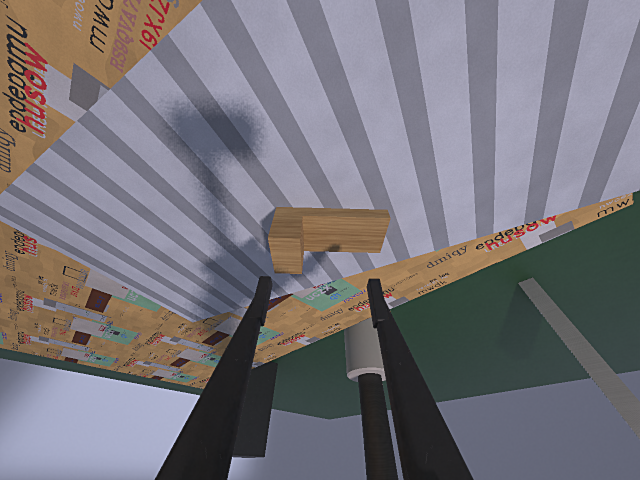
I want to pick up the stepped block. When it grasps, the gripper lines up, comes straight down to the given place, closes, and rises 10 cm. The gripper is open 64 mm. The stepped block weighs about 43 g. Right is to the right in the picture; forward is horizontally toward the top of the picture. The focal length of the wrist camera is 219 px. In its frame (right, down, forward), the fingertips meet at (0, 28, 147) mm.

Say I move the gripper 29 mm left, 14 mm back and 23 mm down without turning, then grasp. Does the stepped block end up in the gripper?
No

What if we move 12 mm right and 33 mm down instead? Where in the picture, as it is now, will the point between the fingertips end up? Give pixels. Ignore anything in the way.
(335, 247)

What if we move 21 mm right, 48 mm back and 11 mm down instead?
(343, 304)

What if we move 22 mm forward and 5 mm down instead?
(319, 254)

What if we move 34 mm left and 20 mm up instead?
(262, 307)

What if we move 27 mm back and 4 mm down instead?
(319, 298)

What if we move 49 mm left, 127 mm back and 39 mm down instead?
(279, 318)

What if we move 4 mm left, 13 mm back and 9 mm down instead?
(314, 281)

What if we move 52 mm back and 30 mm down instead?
(320, 288)
